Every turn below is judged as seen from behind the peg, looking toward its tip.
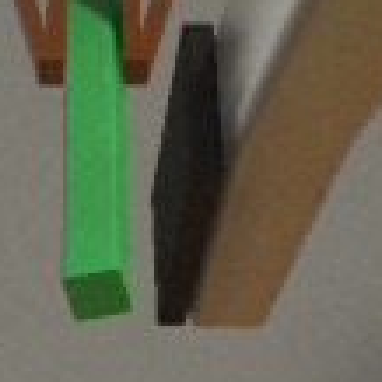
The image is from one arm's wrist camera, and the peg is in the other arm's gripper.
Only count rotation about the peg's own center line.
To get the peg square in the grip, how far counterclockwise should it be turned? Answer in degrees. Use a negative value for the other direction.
14
